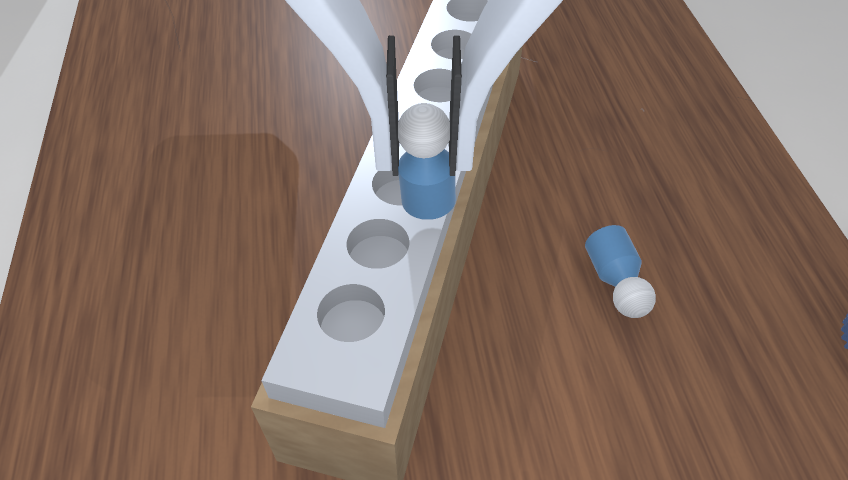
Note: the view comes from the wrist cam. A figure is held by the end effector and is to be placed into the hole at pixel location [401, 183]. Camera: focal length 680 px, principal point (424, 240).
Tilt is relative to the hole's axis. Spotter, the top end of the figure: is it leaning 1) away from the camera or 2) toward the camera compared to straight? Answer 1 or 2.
1
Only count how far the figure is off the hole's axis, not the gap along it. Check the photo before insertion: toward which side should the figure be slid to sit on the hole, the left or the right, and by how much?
The left, 6.7 mm
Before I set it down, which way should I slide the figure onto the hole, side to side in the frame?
Left
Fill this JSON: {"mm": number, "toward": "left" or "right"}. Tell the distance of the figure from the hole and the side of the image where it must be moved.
{"mm": 6.7, "toward": "left"}
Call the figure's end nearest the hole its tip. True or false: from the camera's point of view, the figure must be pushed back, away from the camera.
True
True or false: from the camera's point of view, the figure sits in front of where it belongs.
True
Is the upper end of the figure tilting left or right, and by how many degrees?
Left, 3 degrees
